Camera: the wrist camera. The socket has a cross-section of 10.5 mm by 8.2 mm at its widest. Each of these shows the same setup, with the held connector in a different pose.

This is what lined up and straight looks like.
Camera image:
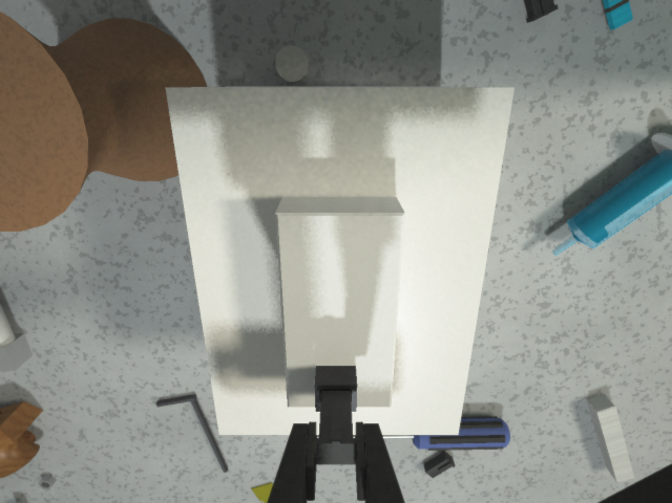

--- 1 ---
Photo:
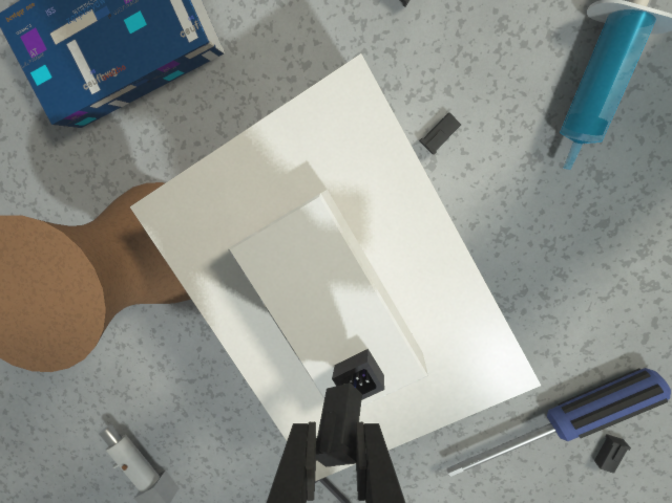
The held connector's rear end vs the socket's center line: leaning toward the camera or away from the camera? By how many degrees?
28 deg away
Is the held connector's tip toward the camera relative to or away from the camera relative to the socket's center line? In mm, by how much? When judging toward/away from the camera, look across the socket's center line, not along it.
0 mm
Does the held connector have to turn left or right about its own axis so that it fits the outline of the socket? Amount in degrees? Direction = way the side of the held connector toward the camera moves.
0 deg
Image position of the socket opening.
(358, 384)
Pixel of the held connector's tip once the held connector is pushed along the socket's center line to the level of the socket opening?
(345, 382)
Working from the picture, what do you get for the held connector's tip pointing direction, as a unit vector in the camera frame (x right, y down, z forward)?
[0.16, -0.65, 0.75]

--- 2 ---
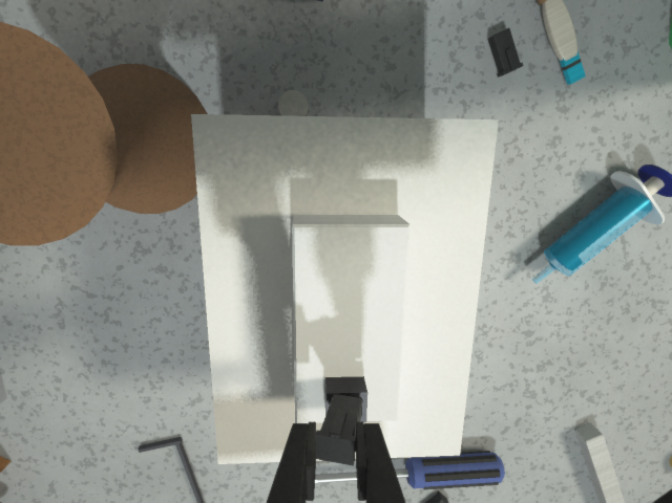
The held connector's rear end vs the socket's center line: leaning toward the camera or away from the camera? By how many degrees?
4 deg toward
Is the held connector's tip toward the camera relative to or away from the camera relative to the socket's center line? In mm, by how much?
2 mm toward
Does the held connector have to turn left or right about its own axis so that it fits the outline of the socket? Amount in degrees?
1 deg left
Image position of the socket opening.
(346, 408)
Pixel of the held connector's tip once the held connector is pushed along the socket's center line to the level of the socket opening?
(346, 402)
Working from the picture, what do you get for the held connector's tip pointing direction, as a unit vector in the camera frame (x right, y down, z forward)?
[0.20, -0.21, 0.96]

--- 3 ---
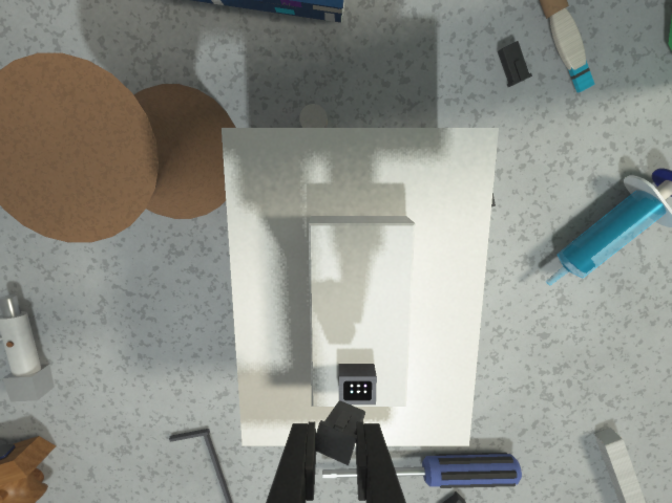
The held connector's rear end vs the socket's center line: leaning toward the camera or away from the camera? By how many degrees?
16 deg toward
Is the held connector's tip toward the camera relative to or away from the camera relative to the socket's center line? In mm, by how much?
1 mm toward
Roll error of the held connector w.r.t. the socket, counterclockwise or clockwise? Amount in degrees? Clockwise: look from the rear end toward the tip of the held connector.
16 deg clockwise
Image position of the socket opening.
(357, 391)
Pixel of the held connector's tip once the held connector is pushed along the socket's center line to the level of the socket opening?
(347, 390)
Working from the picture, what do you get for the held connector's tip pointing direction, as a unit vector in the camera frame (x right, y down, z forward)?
[0.24, 0.03, 0.97]
